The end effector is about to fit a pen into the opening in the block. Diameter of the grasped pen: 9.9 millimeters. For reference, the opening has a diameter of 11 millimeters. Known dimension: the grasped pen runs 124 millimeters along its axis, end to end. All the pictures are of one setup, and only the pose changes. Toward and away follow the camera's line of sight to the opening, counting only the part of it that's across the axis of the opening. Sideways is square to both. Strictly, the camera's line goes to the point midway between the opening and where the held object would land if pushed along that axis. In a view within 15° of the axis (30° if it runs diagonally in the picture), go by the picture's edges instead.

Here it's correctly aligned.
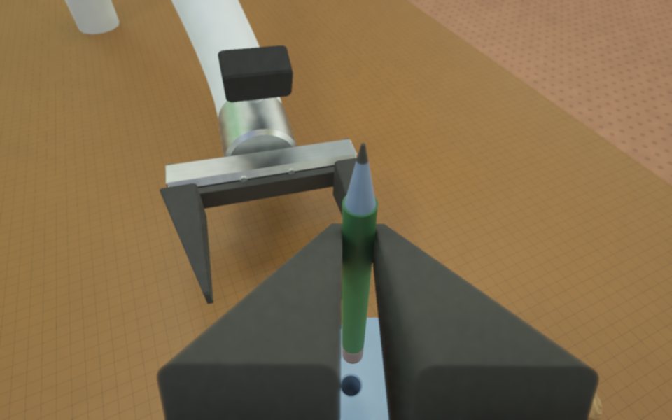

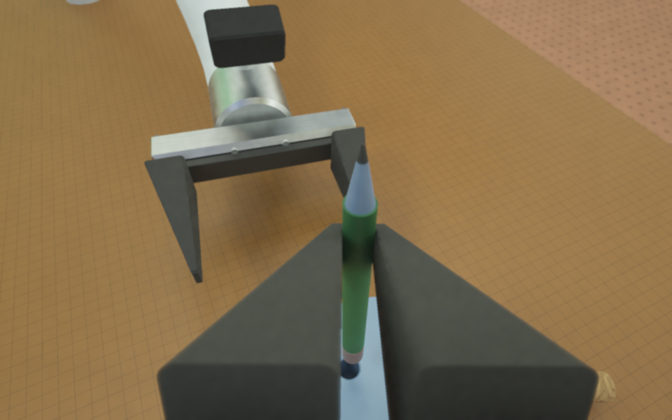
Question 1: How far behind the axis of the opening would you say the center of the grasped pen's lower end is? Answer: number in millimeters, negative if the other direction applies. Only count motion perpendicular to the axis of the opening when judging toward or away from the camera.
-1.1
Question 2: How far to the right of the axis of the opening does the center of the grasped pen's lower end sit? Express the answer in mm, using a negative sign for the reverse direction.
1.6
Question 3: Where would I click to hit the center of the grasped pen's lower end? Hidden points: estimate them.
(352, 354)
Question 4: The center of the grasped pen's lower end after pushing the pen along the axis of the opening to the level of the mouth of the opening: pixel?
(351, 370)
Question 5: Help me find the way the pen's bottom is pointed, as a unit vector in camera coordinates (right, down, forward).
[0.00, 0.66, 0.75]
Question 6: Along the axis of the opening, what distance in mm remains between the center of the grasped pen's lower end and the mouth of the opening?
22.9 mm

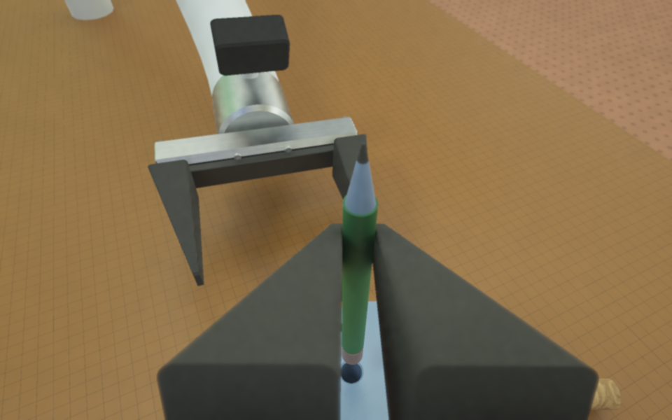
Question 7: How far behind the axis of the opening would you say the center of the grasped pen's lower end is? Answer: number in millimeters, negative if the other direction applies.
0.0
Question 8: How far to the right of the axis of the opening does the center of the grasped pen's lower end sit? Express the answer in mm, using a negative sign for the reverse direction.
0.0
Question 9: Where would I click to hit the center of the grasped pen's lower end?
(352, 354)
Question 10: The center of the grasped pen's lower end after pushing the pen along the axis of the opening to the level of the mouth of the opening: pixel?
(351, 371)
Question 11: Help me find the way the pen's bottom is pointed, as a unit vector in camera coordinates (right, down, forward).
[-0.01, 0.67, 0.75]
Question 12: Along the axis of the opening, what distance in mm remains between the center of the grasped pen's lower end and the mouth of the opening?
21.3 mm

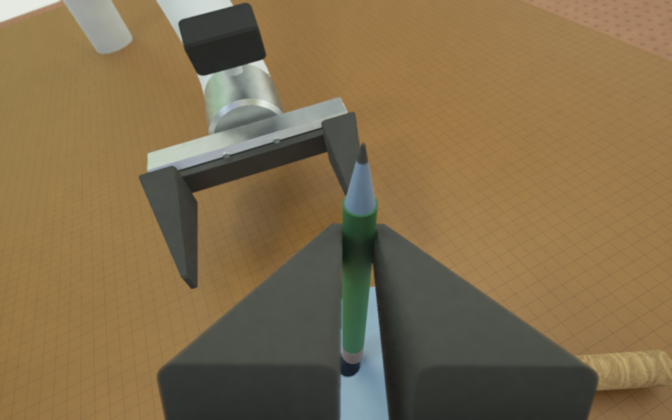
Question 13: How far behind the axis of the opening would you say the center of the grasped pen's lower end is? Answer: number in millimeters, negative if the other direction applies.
1.8
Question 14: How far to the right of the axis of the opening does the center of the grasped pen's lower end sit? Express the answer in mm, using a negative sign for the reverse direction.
3.7
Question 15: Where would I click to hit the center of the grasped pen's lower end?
(352, 354)
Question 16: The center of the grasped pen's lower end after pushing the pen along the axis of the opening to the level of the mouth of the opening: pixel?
(353, 357)
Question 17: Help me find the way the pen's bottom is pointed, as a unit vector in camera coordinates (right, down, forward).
[0.00, 0.66, 0.75]
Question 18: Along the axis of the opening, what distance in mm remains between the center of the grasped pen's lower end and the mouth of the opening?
3.4 mm

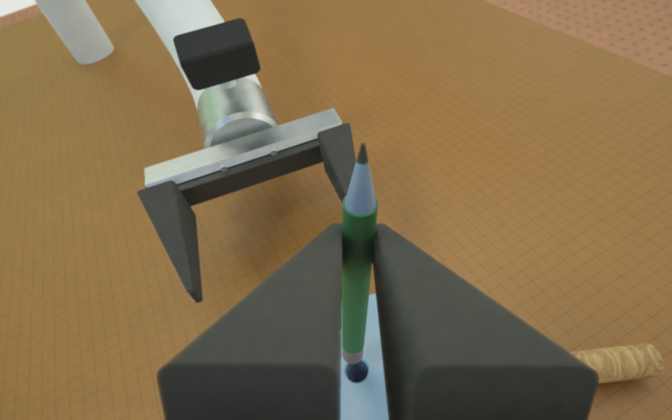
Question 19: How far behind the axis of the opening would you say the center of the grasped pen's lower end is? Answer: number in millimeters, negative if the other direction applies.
3.0
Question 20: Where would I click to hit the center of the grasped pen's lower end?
(352, 354)
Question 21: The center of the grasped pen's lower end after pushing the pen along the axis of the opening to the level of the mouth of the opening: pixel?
(356, 363)
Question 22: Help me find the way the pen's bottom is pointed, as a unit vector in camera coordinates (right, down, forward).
[0.00, 0.66, 0.75]
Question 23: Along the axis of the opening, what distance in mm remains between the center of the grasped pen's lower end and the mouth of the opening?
12.1 mm

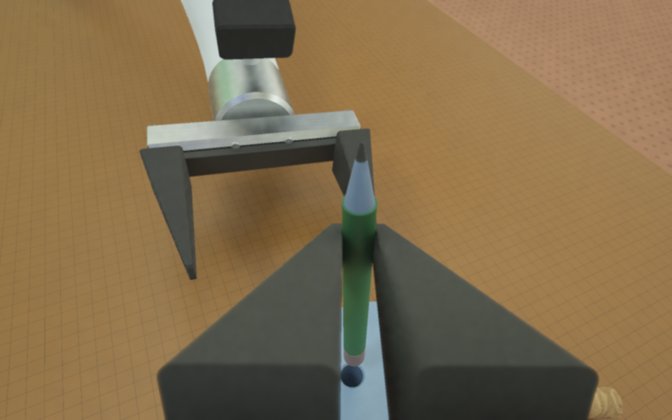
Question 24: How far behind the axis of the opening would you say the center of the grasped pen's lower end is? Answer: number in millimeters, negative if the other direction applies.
4.0
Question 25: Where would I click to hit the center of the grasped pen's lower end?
(354, 356)
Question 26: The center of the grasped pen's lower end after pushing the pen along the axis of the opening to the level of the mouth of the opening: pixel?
(352, 366)
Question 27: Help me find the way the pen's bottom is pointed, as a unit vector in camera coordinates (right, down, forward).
[0.00, 0.67, 0.74]
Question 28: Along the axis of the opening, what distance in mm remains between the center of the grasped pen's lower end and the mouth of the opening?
12.3 mm

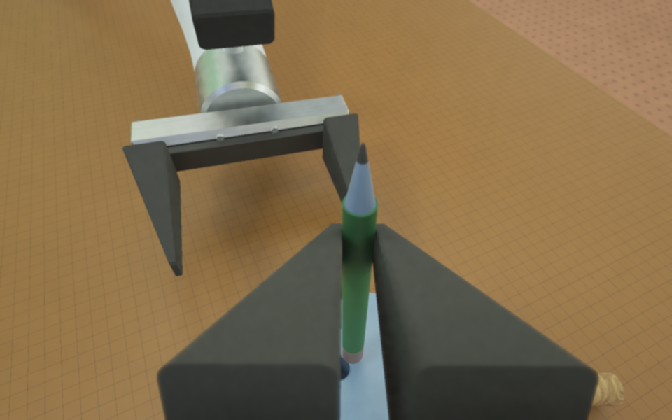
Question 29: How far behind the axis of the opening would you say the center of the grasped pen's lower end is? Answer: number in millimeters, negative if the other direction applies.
4.0
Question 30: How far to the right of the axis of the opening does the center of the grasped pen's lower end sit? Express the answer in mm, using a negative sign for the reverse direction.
6.4
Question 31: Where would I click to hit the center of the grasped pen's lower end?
(352, 354)
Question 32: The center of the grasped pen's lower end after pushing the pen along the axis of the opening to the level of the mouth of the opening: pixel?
(352, 359)
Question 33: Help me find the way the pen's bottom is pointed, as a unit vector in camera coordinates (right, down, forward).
[0.00, 0.66, 0.75]
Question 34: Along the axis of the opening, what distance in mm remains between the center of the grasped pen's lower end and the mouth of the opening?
7.4 mm
